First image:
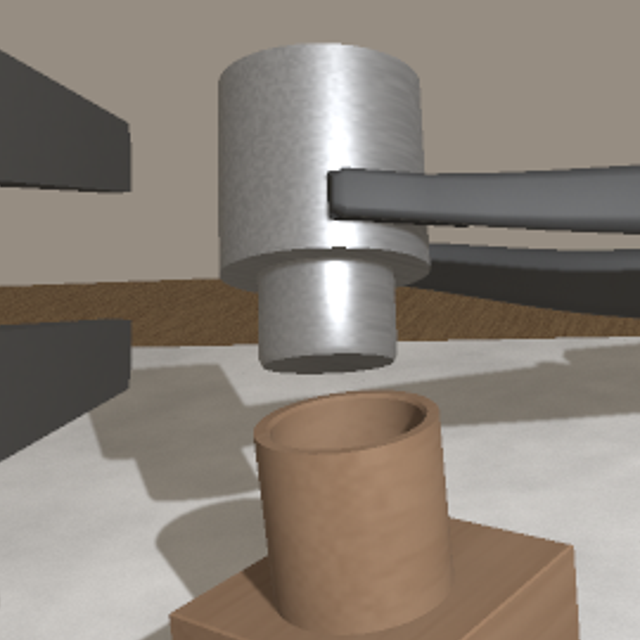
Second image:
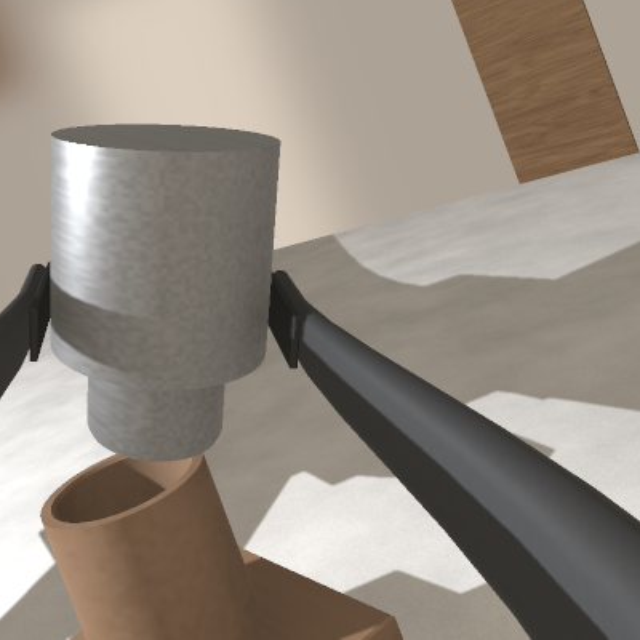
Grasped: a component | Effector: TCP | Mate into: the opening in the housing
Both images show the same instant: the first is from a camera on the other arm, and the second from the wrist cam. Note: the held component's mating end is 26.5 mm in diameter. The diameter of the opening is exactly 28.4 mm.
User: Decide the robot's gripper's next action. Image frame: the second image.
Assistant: Tilt the component's upper end 20 deg left and 15 deg away from the camera, pivoting on its lower end. Move the component 9.7 mm left and 2.0 mm away from the camera. Then push it straight in.
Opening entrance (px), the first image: (347,419)
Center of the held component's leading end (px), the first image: (329,364)
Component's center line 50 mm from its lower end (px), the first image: (321,121)
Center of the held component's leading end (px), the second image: (154,426)
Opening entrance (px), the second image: (121,481)
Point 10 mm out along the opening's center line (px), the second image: (104,433)
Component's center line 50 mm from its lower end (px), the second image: (163,176)
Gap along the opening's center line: 8.2 mm
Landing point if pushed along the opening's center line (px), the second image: (168,465)
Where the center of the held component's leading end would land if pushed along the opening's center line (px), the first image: (333,404)
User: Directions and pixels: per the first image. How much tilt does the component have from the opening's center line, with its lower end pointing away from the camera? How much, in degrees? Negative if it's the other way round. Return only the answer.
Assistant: -24
